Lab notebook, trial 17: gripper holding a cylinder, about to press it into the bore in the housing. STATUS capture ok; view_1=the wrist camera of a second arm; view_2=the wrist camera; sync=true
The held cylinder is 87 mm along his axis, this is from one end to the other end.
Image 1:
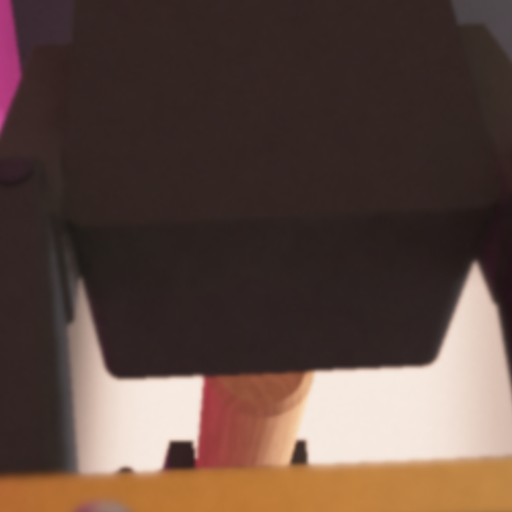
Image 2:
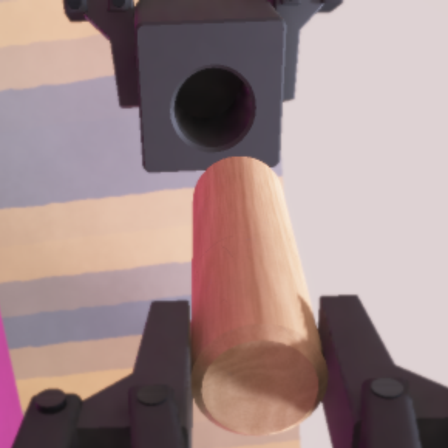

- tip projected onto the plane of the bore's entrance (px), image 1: (266, 189)
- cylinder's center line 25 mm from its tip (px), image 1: (251, 405)
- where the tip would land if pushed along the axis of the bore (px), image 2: (216, 122)
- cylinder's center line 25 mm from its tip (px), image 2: (242, 237)
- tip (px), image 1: (260, 359)
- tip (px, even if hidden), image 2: (237, 198)
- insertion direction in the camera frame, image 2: [-0.06, -0.57, 0.82]
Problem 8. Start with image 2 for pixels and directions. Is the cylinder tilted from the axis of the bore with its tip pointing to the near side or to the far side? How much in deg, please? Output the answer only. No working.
far side, 1.4°
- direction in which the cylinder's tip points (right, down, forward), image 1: [0.02, -0.62, -0.78]
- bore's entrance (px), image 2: (213, 109)
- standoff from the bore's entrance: 66.7 mm
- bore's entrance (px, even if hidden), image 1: (262, 212)
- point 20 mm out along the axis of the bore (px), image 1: (260, 272)
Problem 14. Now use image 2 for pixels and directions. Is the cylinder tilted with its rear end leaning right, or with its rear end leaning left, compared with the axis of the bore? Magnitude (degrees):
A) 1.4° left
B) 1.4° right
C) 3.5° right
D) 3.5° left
D
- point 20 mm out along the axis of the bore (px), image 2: (218, 128)
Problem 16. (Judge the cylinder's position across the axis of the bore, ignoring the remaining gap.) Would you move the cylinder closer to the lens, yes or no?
Yes
